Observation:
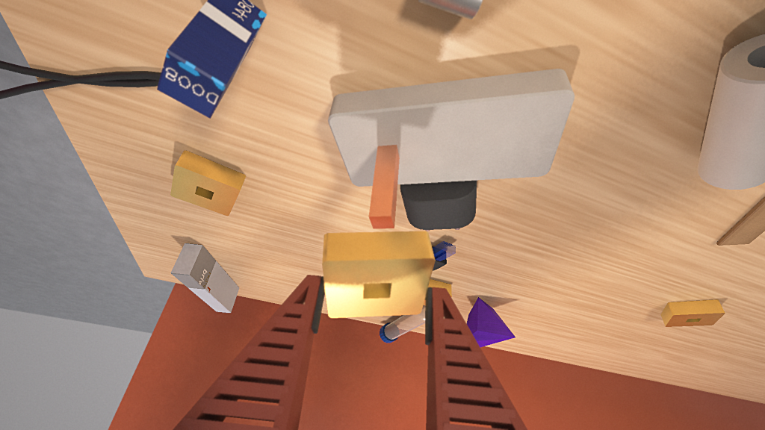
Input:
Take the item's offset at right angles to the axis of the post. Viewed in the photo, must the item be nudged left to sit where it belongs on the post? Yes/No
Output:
No

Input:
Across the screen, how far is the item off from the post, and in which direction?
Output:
1 mm to the left

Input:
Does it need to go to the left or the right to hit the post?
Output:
right

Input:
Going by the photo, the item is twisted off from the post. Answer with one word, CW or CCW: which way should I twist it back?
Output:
CCW

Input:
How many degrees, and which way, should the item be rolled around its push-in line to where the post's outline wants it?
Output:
13.3° counterclockwise.

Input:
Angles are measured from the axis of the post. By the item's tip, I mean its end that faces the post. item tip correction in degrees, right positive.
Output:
8.4

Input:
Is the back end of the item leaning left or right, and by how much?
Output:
Right, 8.4°

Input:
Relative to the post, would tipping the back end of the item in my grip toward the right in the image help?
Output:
No

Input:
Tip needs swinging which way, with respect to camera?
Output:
Toward the camera.
